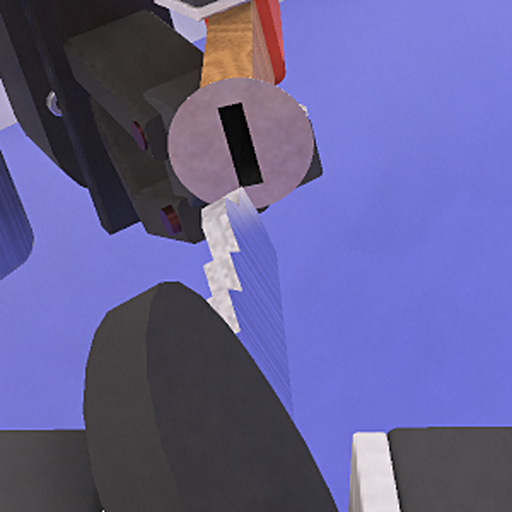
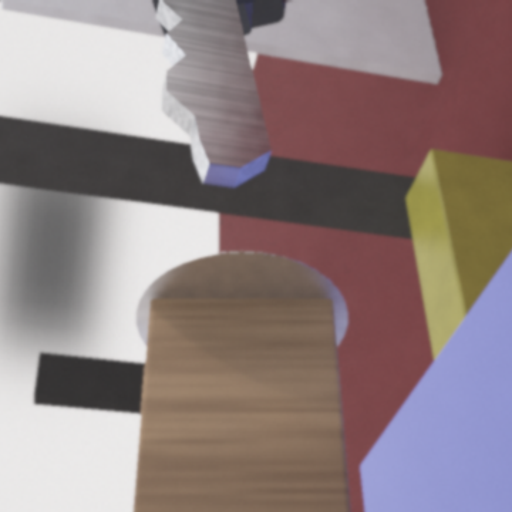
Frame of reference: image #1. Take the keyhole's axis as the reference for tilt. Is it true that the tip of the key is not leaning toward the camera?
Yes

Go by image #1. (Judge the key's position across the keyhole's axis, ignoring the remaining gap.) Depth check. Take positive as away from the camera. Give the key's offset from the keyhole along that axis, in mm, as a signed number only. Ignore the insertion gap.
-2

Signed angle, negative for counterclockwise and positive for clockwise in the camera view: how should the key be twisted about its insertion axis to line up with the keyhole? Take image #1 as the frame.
16°

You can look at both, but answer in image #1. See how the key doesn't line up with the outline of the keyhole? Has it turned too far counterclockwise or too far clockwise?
counterclockwise

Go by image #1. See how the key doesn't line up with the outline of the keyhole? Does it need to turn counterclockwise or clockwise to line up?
clockwise
